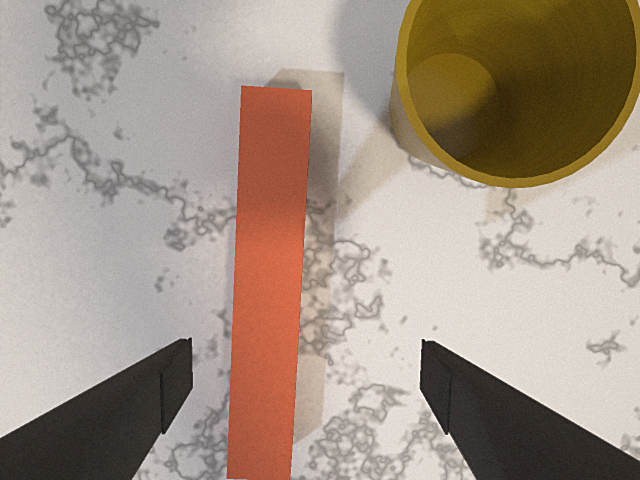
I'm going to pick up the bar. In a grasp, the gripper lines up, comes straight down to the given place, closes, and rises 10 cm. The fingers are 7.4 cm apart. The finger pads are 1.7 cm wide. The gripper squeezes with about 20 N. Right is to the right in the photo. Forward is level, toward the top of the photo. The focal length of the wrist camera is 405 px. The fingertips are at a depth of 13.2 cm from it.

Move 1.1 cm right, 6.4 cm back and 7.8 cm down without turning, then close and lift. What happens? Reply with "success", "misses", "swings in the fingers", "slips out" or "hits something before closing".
hits something before closing

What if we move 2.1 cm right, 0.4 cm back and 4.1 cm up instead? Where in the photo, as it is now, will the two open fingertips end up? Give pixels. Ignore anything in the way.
[236, 455] and [560, 455]

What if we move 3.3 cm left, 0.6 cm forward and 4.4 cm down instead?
[142, 307] and [316, 309]

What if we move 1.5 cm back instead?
[194, 408] and [419, 408]

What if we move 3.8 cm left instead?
[72, 363] and [303, 365]

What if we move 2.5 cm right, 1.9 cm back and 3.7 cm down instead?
[280, 367] and [454, 368]

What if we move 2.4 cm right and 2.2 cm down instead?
[272, 337] and [466, 338]
